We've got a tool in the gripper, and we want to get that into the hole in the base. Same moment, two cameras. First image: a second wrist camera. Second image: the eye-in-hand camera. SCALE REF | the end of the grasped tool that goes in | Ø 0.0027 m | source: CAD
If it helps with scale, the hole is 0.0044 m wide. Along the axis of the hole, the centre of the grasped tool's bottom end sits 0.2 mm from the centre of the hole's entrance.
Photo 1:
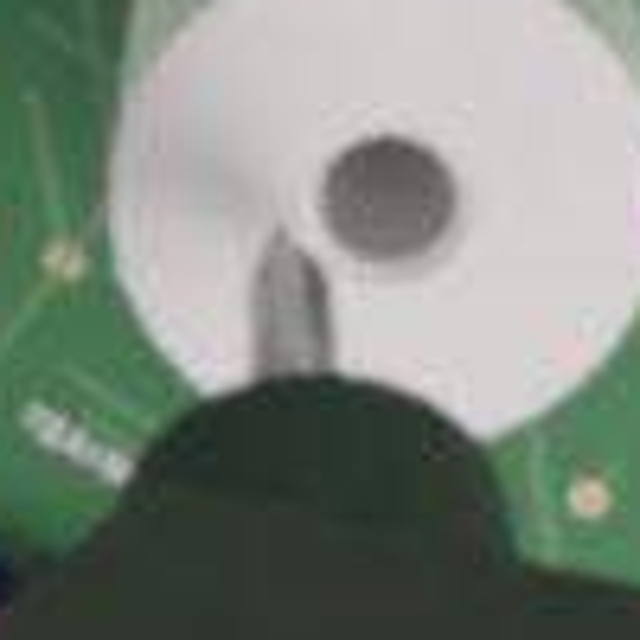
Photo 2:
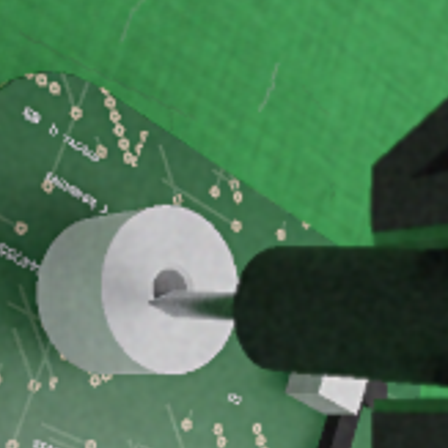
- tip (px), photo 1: (282, 229)
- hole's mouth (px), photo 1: (386, 206)
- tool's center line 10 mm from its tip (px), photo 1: (297, 396)
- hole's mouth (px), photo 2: (172, 289)
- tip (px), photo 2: (149, 302)
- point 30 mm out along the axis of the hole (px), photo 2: (388, 270)
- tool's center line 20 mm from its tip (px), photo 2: (295, 309)
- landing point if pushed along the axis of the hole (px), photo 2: (148, 302)
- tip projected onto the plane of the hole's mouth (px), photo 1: (282, 227)
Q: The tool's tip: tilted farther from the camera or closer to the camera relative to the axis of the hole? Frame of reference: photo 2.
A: closer
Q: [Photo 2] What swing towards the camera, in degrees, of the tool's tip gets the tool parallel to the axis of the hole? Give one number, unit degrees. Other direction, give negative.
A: -4
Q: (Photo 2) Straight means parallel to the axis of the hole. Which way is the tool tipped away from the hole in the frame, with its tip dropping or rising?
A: rising
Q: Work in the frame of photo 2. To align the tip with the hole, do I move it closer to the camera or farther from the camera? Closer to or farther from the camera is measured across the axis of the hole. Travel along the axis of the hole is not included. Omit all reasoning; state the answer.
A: farther
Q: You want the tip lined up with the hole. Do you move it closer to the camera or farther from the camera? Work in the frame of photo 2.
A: farther
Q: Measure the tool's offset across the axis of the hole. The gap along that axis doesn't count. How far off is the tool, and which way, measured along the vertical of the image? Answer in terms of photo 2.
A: 1 mm toward the bottom
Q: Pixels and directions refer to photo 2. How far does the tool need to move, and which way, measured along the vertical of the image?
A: 1 mm toward the top
